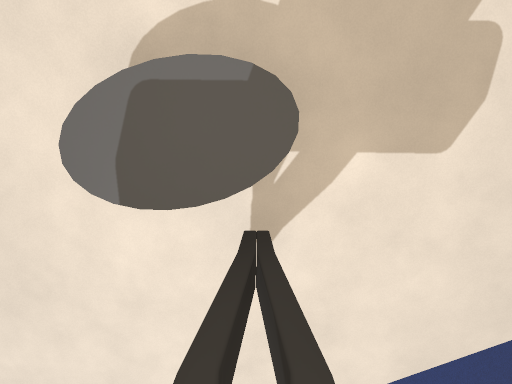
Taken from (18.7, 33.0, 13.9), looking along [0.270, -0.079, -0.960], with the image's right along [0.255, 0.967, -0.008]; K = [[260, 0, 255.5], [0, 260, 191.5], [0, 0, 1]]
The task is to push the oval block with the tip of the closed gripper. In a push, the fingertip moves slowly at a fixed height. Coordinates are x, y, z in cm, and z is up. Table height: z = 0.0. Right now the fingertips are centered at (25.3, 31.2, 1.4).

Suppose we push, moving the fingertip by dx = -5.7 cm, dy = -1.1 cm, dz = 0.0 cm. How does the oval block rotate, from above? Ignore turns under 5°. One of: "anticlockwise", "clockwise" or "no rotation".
no rotation
